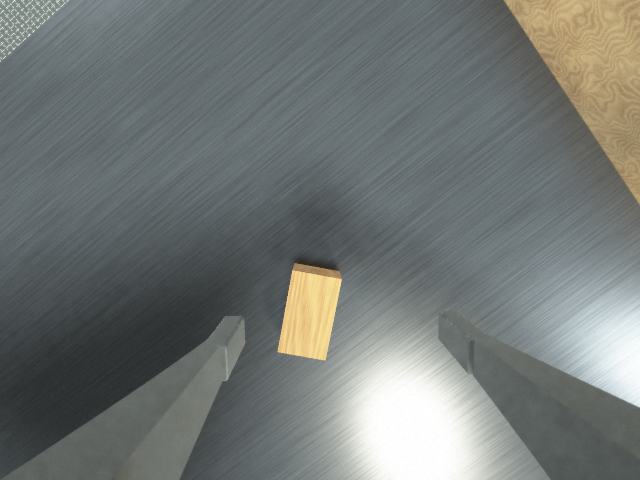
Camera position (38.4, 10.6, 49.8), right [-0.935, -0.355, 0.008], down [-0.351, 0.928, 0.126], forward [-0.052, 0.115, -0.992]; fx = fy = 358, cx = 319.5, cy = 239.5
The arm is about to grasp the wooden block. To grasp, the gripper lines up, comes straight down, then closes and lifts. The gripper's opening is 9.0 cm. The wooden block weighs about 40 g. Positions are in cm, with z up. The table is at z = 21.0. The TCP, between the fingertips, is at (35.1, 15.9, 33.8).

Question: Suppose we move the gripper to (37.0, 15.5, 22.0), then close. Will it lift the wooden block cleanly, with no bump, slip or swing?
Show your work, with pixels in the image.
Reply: Open fingertips: (253, 261) and (367, 258)
Their height above the table: 1.0 cm
Way in: clear.
The fingers overlap it by 1.8 cm from their tips.
They meet a corner or a slope.
That's too steep for friction to hold.
Answer: No.
